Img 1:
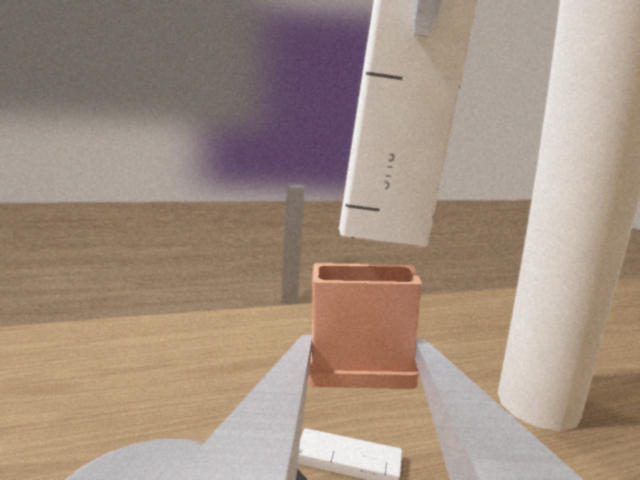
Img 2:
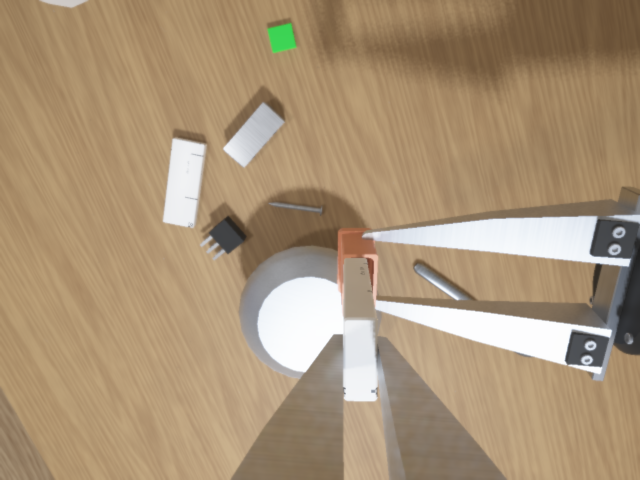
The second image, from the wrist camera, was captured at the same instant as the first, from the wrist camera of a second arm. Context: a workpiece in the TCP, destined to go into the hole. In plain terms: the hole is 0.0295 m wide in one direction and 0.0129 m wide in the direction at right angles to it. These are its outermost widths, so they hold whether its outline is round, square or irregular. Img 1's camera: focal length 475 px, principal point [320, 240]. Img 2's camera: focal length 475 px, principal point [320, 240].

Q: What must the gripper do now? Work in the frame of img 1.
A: Swing the workpiece's rear end 7° left and 3° toward the camera, pivoting on its tip. Shift the workpiece 4.7 mm left and 3.1 mm toward the camera. Then push it straight in.
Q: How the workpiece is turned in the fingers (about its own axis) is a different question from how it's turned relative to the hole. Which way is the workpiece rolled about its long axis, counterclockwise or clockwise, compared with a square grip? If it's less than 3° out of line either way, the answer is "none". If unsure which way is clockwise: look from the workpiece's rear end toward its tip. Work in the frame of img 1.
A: Counterclockwise
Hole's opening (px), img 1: [365, 273]
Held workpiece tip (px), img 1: [382, 238]
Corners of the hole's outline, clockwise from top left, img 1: [318, 265], [408, 266], [415, 282], [317, 280]
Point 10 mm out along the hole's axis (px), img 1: [366, 243]
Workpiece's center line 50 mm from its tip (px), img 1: [412, 70]
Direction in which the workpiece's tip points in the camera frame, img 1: [-0.14, 0.95, 0.27]
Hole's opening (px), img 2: [359, 286]
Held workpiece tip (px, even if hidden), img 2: [355, 286]
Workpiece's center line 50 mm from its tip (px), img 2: [358, 330]
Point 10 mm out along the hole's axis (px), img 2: [360, 296]
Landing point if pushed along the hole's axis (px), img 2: [354, 277]
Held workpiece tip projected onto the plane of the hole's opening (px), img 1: [380, 270]
